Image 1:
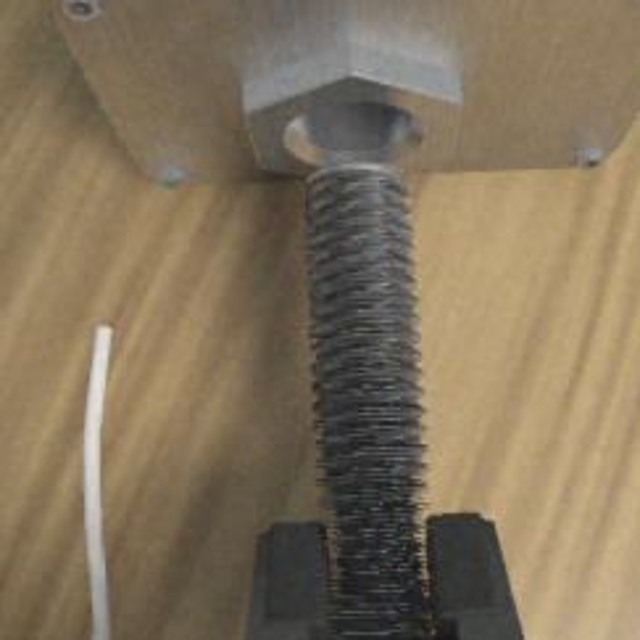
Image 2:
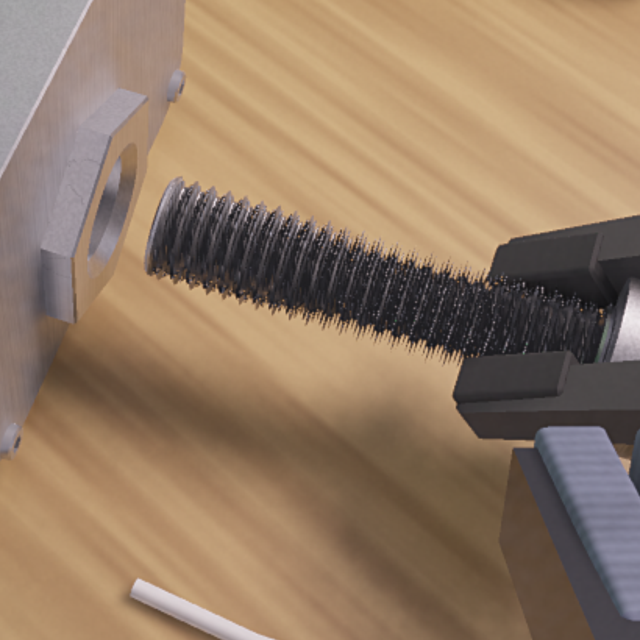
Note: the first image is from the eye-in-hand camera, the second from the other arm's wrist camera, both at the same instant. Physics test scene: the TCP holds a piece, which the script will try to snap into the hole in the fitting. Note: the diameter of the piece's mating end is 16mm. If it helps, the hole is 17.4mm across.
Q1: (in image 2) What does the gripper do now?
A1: It's lined up and straight, so guide it straight in.
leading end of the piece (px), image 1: (356, 183)
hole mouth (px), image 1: (354, 137)
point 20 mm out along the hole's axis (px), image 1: (360, 263)
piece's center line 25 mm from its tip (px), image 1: (365, 350)
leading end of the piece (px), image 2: (160, 225)
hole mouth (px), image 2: (113, 211)
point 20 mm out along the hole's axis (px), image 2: (239, 249)
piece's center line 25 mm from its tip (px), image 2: (321, 274)
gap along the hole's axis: 8 mm
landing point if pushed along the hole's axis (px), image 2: (113, 210)
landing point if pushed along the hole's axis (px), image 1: (354, 137)
